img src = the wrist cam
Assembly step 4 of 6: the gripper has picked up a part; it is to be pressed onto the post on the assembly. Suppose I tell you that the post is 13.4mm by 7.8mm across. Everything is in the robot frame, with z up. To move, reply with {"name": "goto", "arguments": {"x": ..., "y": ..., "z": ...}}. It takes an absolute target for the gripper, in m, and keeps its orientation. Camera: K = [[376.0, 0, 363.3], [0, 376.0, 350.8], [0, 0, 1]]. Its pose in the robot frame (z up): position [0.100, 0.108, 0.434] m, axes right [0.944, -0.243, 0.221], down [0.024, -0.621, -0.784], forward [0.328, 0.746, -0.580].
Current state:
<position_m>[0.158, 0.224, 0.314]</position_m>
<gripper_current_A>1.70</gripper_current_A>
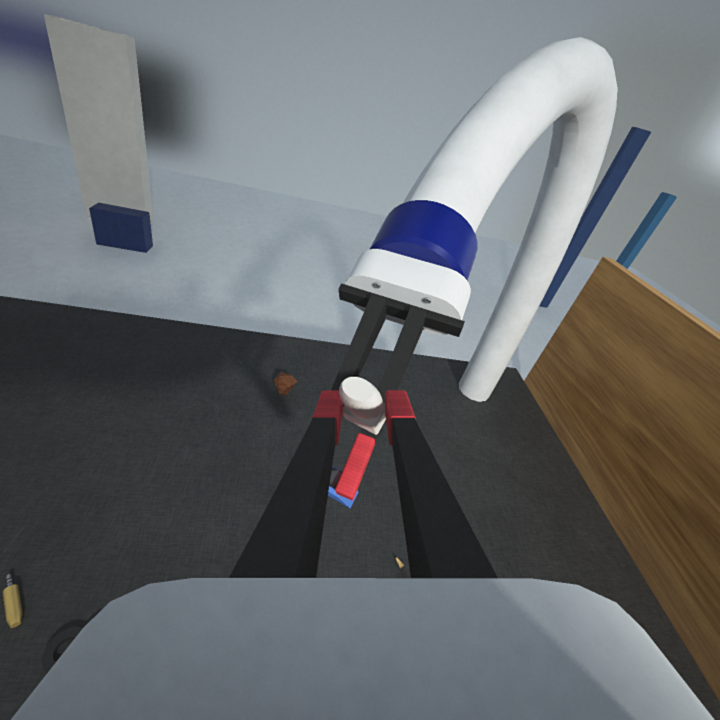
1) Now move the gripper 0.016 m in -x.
{"name": "goto", "arguments": {"x": 0.142, "y": 0.224, "z": 0.314}}
